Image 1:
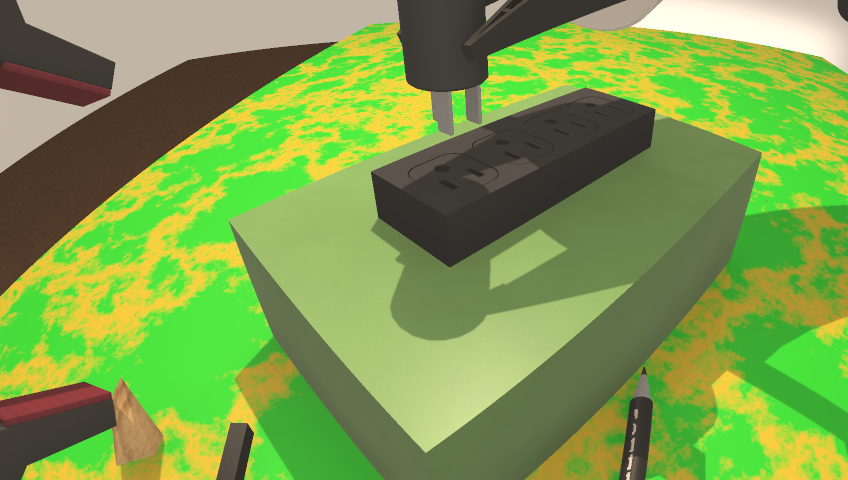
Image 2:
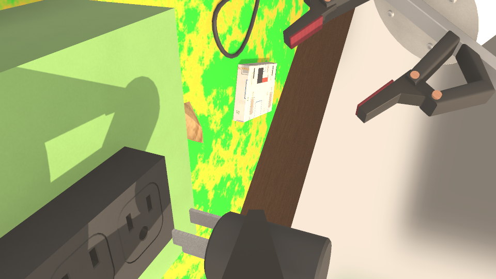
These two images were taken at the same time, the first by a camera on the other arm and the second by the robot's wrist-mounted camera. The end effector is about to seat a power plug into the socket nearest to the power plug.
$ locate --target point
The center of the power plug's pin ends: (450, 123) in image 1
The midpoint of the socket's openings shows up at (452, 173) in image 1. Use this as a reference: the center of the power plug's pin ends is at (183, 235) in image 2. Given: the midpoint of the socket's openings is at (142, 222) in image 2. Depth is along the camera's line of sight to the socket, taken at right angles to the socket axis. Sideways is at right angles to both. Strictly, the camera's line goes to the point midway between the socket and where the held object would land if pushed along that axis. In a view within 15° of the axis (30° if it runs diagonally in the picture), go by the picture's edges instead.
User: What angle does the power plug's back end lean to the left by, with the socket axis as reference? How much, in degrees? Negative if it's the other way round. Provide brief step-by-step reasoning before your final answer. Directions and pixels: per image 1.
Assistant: Tip at (450, 123)
30 mm back along its center line: (444, 39)
If it were straight, that would be at (444, 38)
The difference has a component of 0.3 px to the left
At about 3.13 px/mm, that's 0.3 / 3.13 = 0.1 mm
Its back end leans asin(0.1 / 30) = 0° that way
Answer: 0
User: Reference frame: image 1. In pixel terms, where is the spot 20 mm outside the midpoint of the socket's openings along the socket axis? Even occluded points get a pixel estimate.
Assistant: (449, 122)
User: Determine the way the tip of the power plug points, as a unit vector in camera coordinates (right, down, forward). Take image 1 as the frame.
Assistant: [0.09, 0.80, 0.59]
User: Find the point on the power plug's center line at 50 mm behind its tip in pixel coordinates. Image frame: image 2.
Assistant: (307, 273)
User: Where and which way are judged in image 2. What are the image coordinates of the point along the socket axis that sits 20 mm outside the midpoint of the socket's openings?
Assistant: (184, 235)
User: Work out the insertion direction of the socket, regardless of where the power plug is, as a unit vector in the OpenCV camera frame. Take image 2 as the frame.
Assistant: [-0.92, -0.19, 0.35]
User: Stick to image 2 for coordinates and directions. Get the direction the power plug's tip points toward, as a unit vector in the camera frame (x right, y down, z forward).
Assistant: [-0.92, -0.18, 0.35]
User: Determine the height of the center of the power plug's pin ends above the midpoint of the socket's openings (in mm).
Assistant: 19.5 mm
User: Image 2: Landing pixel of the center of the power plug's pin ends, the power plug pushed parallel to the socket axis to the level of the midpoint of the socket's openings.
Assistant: (141, 221)
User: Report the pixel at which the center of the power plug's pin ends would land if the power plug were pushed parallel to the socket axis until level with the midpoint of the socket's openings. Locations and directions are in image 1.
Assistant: (453, 173)
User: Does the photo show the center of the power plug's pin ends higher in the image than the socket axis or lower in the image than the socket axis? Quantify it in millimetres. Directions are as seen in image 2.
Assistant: Higher, 0.1 mm
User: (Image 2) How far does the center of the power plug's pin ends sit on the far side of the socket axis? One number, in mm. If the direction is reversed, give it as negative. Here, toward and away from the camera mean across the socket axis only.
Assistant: -0.4
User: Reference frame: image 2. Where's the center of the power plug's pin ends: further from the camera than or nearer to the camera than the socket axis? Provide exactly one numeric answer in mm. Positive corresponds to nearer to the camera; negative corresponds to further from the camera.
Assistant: 0.4
